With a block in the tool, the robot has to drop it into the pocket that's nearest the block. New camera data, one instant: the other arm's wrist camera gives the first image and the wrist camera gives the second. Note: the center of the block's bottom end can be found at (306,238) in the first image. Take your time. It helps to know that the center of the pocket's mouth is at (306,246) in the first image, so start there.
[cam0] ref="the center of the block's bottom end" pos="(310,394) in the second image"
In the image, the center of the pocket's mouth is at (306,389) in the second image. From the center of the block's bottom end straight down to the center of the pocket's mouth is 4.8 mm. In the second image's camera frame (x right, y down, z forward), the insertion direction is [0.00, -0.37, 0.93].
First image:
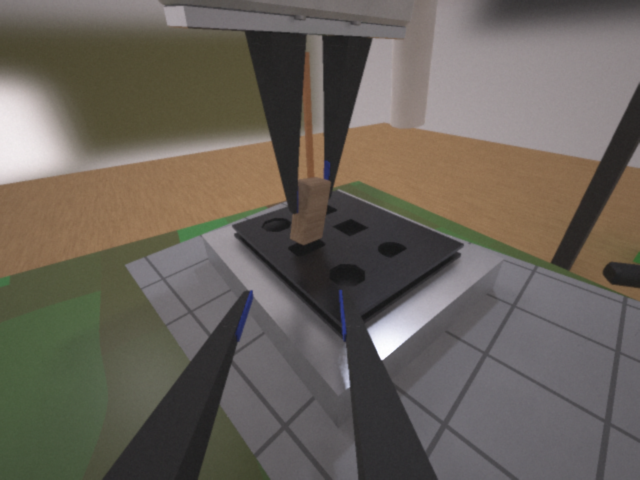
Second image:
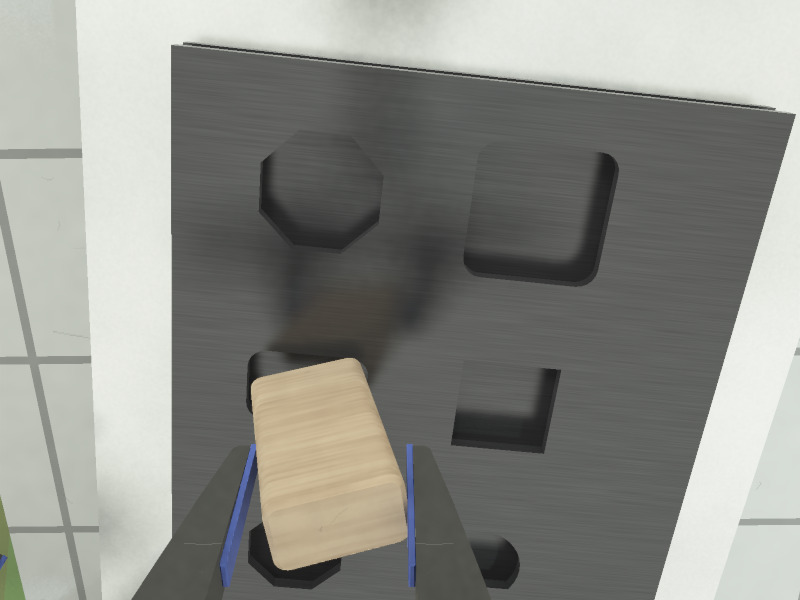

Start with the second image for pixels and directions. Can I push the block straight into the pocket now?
Not yet. Tilt the block's back end 12° to the left, pivoting on its tip. Turn it 14° clockwise, as seen from its back end. Move the block 1.7 mm further from the camera. Then slide it straight in.
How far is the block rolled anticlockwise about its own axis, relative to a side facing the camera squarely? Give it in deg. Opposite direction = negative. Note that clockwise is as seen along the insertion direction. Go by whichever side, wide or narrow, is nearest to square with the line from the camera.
-1
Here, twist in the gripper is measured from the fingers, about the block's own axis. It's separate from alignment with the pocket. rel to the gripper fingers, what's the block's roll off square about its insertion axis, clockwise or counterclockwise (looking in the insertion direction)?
counterclockwise
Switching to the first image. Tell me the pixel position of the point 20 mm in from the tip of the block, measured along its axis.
(310,210)
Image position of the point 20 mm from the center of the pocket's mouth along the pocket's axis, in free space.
(305,219)
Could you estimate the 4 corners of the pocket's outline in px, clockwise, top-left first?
(285,247), (314,235), (327,244), (298,257)
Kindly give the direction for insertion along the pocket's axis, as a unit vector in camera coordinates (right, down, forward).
[0.03, 0.85, 0.52]
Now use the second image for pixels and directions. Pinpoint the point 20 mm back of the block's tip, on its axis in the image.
(323,452)
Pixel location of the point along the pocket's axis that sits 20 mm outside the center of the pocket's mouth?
(294,443)
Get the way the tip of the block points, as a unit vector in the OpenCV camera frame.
[-0.21, -0.39, 0.90]
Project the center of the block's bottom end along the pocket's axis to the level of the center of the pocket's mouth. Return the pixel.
(312,382)
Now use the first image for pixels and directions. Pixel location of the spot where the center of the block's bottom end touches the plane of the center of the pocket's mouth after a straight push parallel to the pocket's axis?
(306,244)
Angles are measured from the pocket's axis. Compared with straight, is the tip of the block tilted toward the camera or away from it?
The tip is tilted 7° toward the camera.
